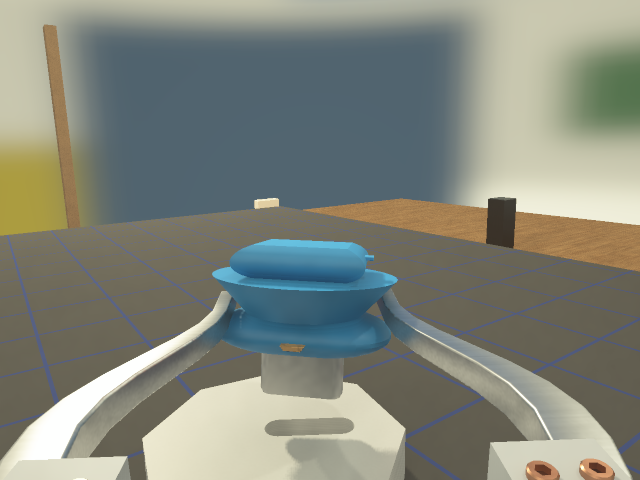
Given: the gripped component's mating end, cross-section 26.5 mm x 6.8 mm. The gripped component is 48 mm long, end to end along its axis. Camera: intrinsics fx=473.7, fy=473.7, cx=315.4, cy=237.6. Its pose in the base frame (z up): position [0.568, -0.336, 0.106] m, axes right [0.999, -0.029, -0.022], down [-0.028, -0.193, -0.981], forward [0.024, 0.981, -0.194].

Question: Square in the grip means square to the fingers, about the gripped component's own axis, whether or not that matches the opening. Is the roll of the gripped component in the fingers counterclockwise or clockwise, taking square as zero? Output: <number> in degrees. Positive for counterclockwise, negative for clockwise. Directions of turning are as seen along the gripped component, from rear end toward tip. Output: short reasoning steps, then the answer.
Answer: Across its tip, its midline runs from (263, 389) to (339, 396)
Square in the fingers, that would run from (262, 391) to (339, 393)
So it's rolled about 9° clockwise
So: -9

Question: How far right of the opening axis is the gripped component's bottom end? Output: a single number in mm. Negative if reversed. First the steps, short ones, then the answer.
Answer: Tip at (301, 392), opening at (309, 426)
Gap along the axis ≈ 10.3 mm
Pushed straight in, it lands at (302, 422)
Its miss has a component of 7.3 px left
Scale that way ≈ 3.11 px/mm
Offset = 7.3 / 3.11 = 2.3 mm
So: -2.3

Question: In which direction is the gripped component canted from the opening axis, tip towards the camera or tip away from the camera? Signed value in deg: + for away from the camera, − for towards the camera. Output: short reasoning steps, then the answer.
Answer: Tip at (301, 392)
30 mm back along its center line: (304, 300)
If it were straight, that would be at (298, 303)
The difference has a component of 3.8 px away from the camera
At about 1.04 px/mm, that's 3.8 / 1.04 = 3.7 mm
Its rear end leans asin(3.7 / 30) = 7° that way, so its tip points towards the camera
So: -7

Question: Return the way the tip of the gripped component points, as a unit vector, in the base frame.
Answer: [-0.06, -0.12, -0.99]

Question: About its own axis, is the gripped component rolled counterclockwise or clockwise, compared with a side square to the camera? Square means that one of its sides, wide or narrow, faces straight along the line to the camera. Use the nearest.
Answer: clockwise

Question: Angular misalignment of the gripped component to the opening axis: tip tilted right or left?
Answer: left

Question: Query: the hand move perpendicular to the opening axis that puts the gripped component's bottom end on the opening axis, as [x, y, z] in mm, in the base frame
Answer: [2.4, -2.7, 0.0]

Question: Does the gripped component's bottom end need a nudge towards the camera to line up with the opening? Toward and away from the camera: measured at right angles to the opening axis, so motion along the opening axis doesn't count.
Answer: yes

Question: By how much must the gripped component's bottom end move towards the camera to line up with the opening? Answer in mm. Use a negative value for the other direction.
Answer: 2.7

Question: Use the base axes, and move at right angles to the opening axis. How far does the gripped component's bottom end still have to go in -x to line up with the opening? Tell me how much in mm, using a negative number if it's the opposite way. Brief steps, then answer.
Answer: Move right ≈ 2.4 mm, along [1.00, 0.01, 0.00]
Move away from the camera ≈ -2.7 mm, along [-0.01, 1.00, 0.00]
x: 2.4 × 1.0 + -2.7 × -0.01 = 2.4 mm
So: -2.4

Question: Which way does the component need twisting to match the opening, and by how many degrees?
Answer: Counterclockwise, 10°

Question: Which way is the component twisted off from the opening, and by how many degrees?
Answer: Clockwise, 10°

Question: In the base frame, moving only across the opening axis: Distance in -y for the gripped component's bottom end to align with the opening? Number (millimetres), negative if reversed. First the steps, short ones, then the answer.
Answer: Move right ≈ 2.4 mm, along [1.00, 0.01, 0.00]
Move away from the camera ≈ -2.7 mm, along [-0.01, 1.00, 0.00]
y: 2.4 × 0.01 + -2.7 × 1.0 = -2.7 mm
So: 2.7

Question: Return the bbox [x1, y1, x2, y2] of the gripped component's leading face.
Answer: [260, 385, 340, 400]

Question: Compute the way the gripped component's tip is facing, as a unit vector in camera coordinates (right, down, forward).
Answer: [-0.03, 1.00, 0.07]
